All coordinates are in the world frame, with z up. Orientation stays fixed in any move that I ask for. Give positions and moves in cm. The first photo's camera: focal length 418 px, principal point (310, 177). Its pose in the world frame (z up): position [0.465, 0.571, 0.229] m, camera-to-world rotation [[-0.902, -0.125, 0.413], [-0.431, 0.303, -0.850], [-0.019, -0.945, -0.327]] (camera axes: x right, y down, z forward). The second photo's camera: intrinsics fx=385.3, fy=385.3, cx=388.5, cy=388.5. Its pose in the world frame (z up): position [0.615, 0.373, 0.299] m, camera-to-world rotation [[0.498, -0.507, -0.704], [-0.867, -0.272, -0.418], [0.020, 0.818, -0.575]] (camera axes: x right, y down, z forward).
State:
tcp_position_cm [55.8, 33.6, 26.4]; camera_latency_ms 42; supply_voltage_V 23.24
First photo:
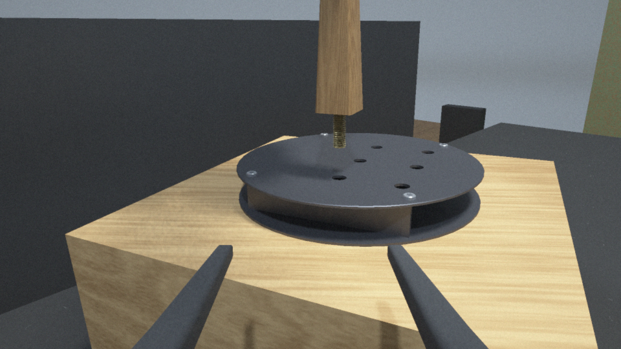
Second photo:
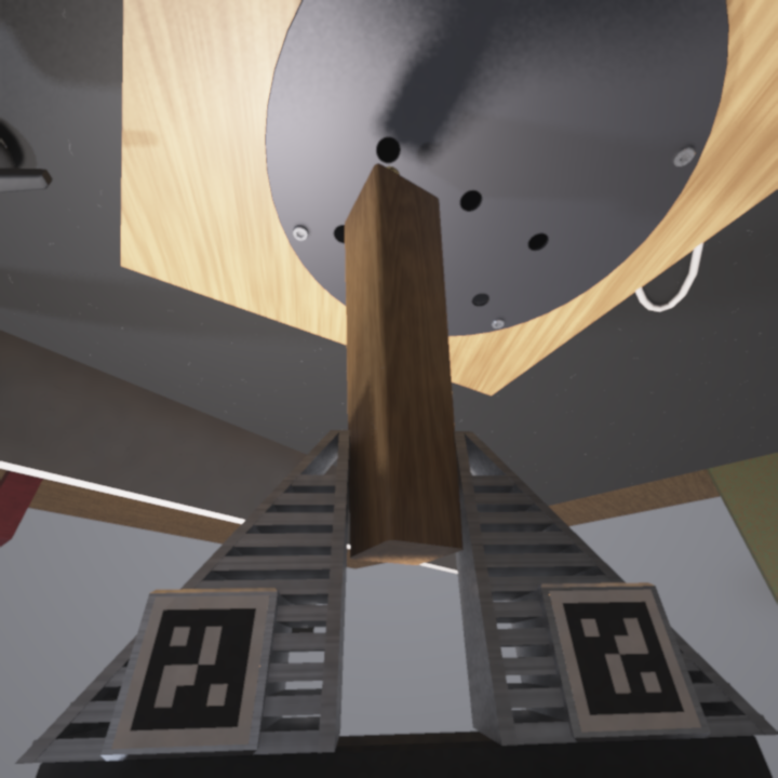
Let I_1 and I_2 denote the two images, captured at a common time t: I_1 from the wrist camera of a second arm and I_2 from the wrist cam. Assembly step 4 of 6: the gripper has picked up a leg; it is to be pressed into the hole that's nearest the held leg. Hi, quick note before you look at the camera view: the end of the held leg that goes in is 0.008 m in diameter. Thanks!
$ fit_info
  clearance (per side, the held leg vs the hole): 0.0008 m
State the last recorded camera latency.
42 ms
